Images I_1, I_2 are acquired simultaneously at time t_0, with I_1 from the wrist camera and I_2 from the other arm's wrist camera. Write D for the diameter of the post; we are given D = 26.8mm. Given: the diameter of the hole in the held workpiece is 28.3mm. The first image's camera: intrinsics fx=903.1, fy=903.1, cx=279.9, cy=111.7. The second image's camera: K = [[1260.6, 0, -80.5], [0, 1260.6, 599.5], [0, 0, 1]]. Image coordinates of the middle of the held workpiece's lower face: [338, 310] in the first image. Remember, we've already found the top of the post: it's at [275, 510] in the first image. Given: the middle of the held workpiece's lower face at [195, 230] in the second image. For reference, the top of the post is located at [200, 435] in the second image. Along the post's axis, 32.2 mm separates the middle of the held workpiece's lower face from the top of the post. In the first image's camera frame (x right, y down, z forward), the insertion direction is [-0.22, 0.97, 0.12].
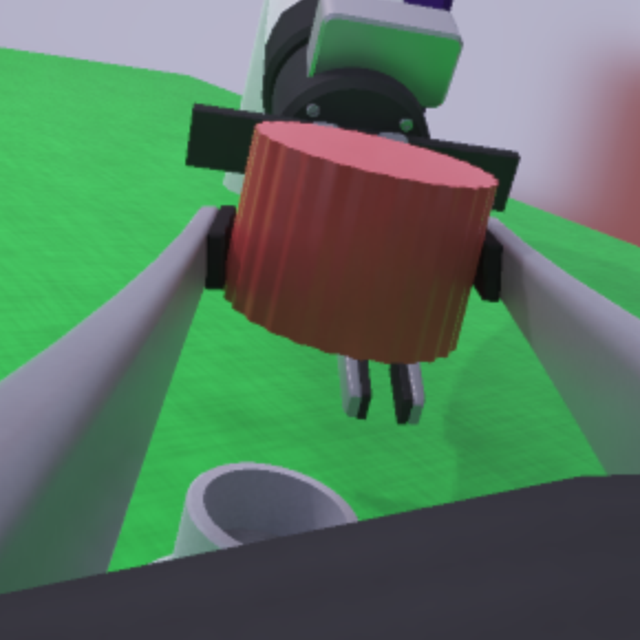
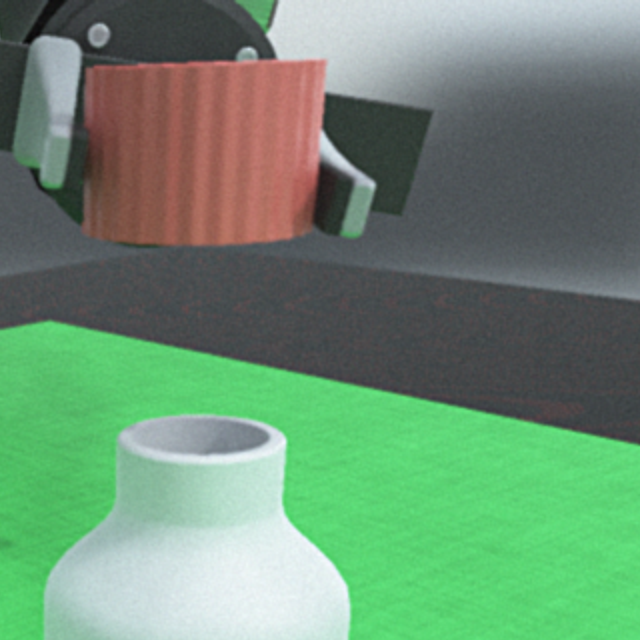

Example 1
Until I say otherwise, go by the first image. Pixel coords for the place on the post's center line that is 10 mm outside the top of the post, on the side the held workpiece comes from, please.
[291, 447]

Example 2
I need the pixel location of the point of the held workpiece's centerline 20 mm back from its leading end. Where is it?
[369, 175]

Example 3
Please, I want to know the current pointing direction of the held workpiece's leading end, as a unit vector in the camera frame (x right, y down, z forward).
[-0.21, 0.97, 0.12]

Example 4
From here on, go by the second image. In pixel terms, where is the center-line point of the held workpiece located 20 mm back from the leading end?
[202, 88]

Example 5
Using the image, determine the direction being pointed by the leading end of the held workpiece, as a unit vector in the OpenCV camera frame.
[0.04, 0.92, 0.39]

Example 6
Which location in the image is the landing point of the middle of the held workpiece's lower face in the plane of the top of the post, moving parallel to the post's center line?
[188, 434]

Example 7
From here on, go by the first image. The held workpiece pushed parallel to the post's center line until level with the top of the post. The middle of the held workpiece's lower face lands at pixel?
[288, 516]

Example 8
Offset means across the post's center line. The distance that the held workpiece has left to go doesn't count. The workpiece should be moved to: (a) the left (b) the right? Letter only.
a

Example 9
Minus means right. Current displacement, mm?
-2.0 mm

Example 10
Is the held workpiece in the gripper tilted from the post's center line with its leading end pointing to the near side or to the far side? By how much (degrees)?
far side, 0.4°

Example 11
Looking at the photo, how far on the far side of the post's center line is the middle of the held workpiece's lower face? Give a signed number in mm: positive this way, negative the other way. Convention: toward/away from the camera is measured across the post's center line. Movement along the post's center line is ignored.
-0.8

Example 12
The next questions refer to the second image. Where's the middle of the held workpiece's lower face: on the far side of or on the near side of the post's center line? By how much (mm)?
far side, 0.8 mm
